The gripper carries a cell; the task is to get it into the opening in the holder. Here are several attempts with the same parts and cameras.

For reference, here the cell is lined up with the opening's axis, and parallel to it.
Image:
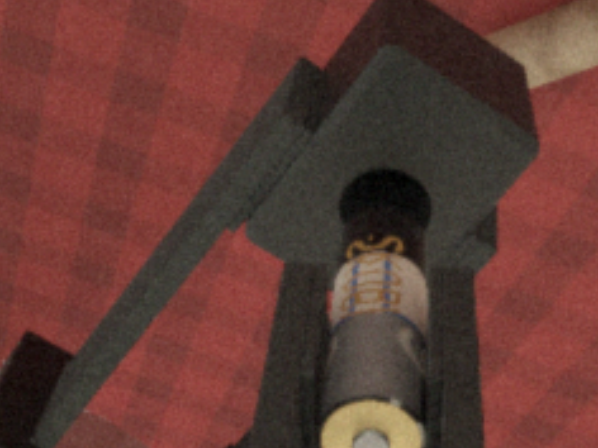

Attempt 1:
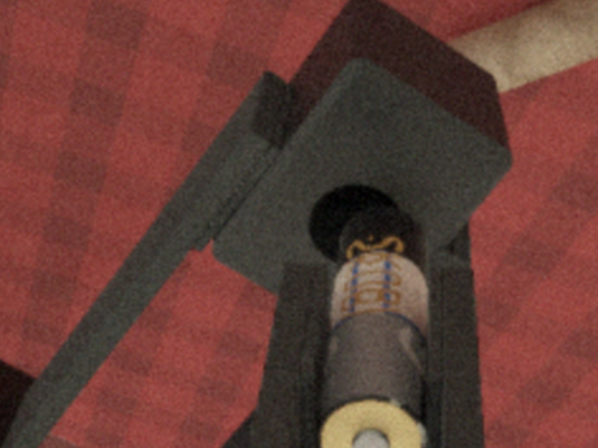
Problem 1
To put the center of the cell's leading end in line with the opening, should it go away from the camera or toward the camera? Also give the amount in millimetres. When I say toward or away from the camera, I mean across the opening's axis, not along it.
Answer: 0.0 mm
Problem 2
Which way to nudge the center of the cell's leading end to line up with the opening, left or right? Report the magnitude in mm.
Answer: Left, 4.6 mm
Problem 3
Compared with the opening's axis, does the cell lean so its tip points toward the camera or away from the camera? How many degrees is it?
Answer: 0°
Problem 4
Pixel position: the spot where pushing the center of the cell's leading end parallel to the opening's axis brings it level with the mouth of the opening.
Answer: (383, 226)
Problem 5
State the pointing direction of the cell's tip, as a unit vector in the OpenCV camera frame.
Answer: [0.04, -0.43, 0.90]

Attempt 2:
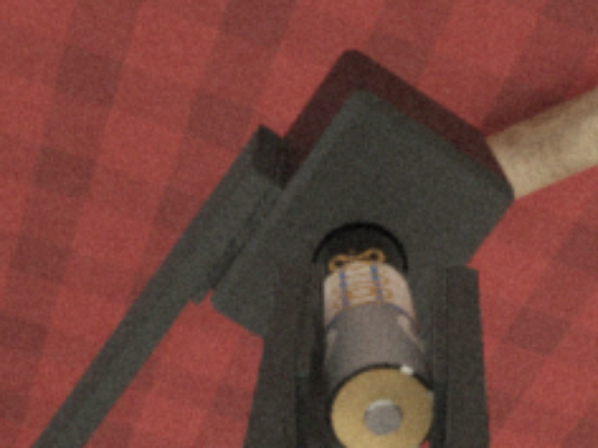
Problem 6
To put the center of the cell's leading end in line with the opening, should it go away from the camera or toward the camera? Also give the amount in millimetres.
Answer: Away, 0.2 mm
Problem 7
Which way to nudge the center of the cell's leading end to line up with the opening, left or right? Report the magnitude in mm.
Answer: Right, 0.2 mm
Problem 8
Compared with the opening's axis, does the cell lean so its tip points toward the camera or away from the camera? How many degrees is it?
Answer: 0°
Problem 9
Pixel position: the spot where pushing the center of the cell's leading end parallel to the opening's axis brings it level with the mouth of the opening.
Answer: (358, 266)
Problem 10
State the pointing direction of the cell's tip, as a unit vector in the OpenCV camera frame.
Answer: [-0.07, -0.27, 0.96]

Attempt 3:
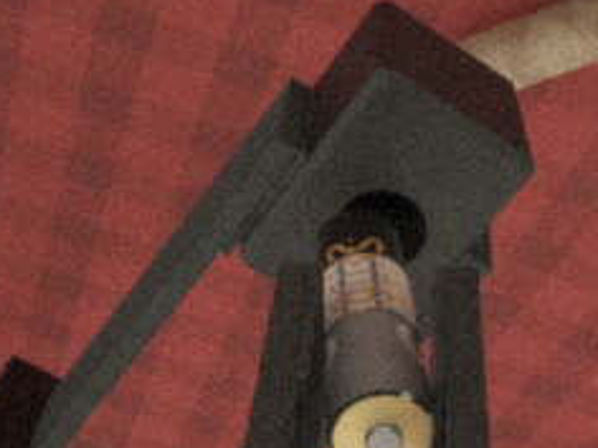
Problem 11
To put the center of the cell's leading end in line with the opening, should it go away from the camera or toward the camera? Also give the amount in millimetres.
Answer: Away, 2.5 mm
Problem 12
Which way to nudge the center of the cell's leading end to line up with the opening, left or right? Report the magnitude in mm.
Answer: Right, 4.1 mm
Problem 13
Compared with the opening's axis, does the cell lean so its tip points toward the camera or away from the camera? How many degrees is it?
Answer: Away, 2°
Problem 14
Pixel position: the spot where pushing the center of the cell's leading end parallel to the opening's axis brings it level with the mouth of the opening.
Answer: (357, 218)
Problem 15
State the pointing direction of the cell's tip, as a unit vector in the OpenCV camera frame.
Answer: [-0.08, -0.41, 0.91]

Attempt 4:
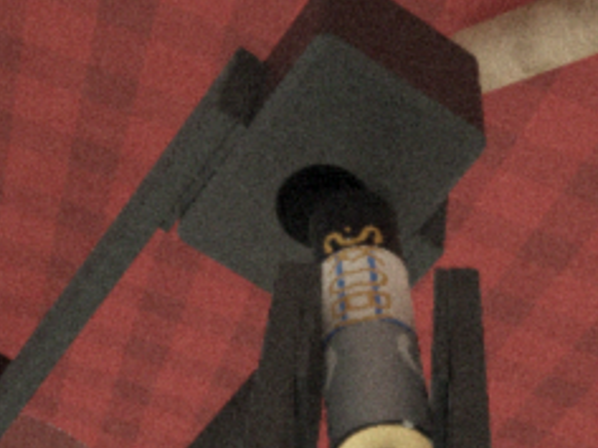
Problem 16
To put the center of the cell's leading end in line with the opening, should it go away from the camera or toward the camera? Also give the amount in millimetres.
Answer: Toward, 1.4 mm
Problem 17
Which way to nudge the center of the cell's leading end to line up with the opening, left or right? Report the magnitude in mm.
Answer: Left, 5.1 mm
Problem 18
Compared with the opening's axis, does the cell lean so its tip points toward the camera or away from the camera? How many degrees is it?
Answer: Toward, 8°
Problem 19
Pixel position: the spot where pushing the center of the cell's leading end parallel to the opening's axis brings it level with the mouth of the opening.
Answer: (353, 219)
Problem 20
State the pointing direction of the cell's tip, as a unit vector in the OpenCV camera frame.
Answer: [-0.09, -0.56, 0.82]

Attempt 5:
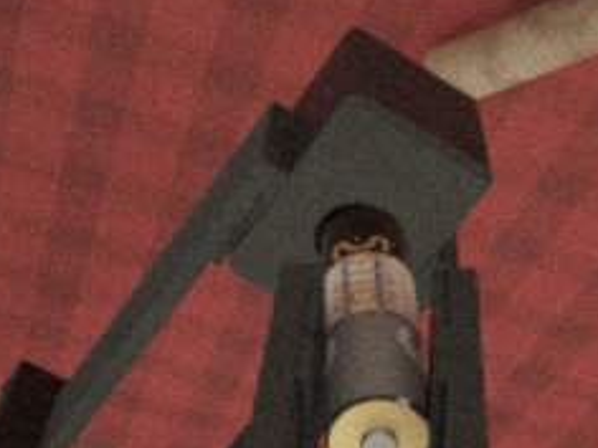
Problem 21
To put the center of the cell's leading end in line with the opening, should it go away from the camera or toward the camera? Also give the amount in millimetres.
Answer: Away, 16.3 mm
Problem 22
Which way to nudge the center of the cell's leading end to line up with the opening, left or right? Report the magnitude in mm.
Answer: Left, 1.5 mm
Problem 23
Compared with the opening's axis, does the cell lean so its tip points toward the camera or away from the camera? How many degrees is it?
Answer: 0°
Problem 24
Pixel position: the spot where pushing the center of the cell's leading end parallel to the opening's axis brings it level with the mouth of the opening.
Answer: (362, 164)
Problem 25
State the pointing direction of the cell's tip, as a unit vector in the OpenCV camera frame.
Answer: [-0.04, -0.43, 0.90]

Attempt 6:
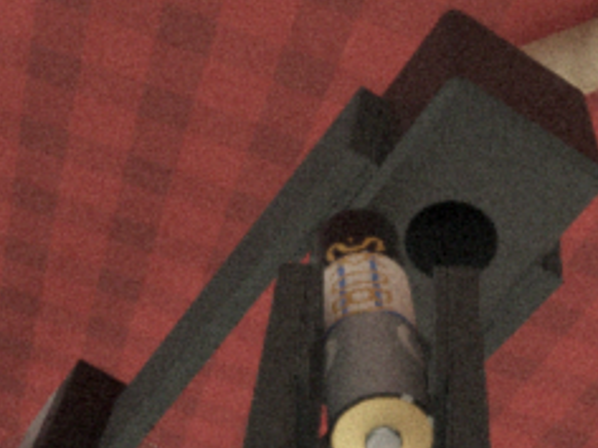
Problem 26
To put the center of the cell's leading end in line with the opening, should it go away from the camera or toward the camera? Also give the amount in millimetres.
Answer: Away, 3.6 mm
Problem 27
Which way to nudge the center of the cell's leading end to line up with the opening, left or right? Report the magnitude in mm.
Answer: Right, 15.9 mm
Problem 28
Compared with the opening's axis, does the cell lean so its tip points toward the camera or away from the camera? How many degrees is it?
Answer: Away, 1°
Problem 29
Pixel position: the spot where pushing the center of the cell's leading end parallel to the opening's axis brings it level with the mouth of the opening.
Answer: (359, 220)
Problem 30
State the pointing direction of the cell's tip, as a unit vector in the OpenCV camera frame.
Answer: [-0.08, -0.42, 0.91]

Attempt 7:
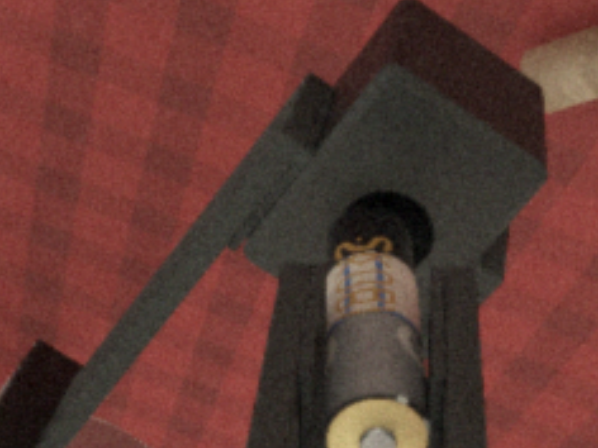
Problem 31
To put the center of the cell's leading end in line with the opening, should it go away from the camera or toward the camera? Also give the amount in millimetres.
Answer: Toward, 0.5 mm
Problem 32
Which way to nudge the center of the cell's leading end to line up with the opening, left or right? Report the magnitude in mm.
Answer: Right, 2.7 mm
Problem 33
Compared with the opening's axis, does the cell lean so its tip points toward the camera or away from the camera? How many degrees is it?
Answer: Away, 2°
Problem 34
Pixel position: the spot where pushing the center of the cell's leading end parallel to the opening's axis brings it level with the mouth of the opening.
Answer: (370, 232)
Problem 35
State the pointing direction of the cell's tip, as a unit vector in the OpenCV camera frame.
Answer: [-0.03, -0.42, 0.91]
